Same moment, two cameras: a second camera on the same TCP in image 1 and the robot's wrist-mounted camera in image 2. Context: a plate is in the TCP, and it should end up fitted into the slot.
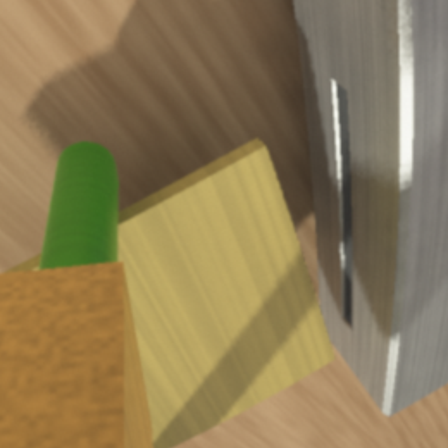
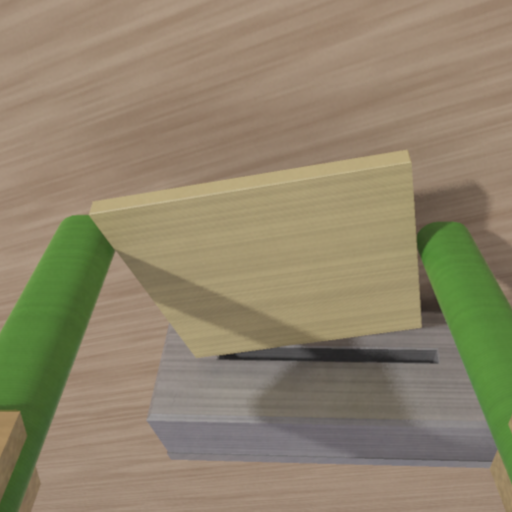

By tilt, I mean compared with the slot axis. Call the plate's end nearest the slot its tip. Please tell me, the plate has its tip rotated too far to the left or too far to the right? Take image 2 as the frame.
Too far to the right.
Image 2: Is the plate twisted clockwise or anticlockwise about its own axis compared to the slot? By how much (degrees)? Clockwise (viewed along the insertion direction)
anticlockwise, 5 deg
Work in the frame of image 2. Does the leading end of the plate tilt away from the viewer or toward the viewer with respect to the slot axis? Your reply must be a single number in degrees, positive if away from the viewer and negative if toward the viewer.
0
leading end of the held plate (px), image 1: [304, 264]
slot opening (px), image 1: [345, 223]
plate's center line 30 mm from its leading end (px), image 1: [162, 342]
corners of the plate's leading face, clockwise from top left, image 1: [257, 137], [266, 145], [335, 358], [328, 349]
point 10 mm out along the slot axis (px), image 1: [299, 244]
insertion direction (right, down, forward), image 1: [0.93, -0.35, 0.12]
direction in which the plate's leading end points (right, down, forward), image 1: [0.88, -0.47, 0.04]
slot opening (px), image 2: [327, 354]
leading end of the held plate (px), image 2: [306, 337]
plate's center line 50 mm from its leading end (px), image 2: [259, 216]
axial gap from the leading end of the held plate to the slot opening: 9.4 mm
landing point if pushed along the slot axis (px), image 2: [307, 353]
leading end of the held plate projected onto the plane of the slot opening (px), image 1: [346, 244]
